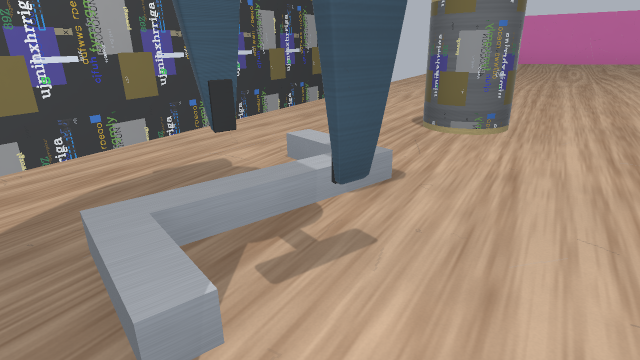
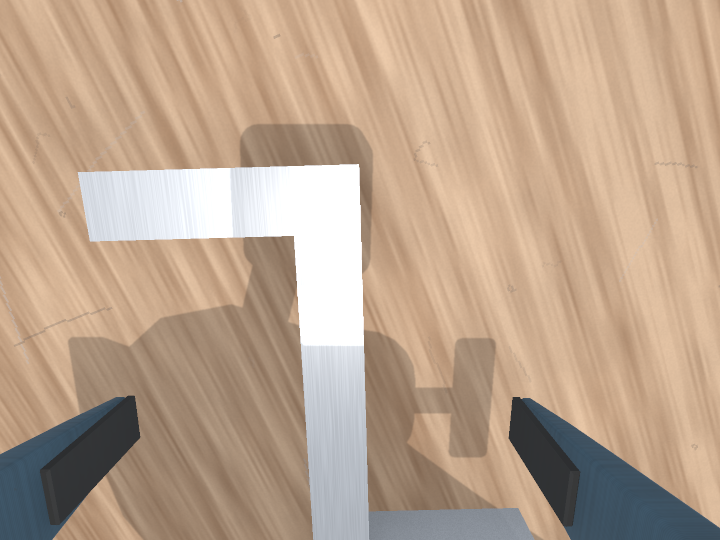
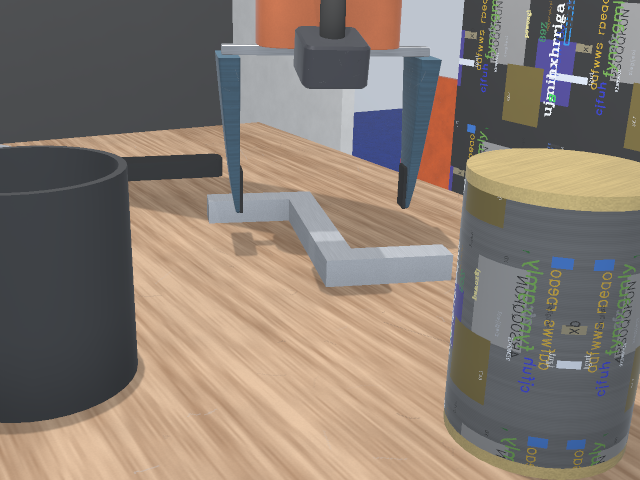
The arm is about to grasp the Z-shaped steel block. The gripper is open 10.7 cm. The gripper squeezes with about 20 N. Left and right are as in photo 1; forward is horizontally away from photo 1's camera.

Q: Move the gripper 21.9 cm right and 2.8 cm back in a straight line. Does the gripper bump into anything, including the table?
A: Yes.
